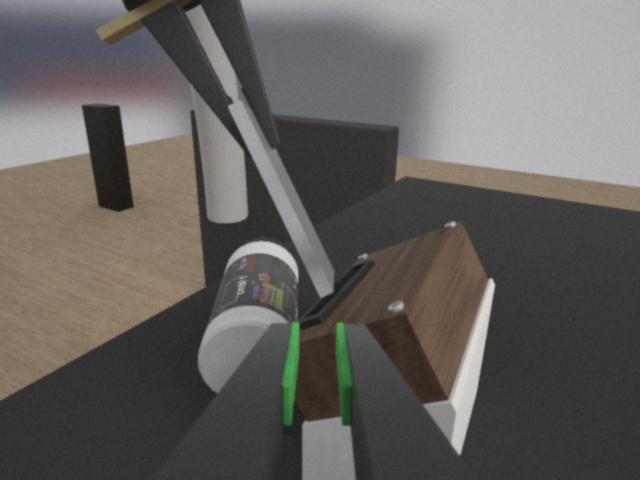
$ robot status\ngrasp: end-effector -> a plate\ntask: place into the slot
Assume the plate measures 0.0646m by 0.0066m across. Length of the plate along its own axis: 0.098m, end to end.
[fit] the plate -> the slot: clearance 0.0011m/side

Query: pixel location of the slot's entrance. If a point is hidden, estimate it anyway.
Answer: [337, 287]

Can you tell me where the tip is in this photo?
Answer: [328, 283]

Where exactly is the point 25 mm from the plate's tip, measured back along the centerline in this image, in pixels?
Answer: [308, 241]

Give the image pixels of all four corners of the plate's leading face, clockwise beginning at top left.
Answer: [324, 276], [334, 271], [333, 292], [320, 298]

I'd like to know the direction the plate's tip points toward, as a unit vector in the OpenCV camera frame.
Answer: [0.43, 0.90, 0.06]

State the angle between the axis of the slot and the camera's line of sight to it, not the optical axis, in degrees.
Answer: 77

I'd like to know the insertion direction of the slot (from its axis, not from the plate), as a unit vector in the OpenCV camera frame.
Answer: [0.45, 0.89, 0.12]

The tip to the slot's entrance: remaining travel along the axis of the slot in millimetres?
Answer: 5.7 mm

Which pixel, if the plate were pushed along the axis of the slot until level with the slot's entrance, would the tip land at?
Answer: [333, 292]

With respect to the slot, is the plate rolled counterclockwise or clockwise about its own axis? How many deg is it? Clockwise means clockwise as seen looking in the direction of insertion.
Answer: 28° counterclockwise

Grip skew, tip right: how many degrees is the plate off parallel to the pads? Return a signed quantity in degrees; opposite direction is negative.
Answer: -1

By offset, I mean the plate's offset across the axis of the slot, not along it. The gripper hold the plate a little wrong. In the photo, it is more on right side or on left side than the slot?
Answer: Left side

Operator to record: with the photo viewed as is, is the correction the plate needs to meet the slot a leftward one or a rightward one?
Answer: Rightward

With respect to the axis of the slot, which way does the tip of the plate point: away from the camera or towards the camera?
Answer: towards

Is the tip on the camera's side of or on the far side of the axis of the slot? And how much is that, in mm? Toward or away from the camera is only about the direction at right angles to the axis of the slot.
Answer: Unclear from this view: probably between 14.0 mm to the camera's side and 4.0 mm to the camera's side. A closer look or another angle would help.
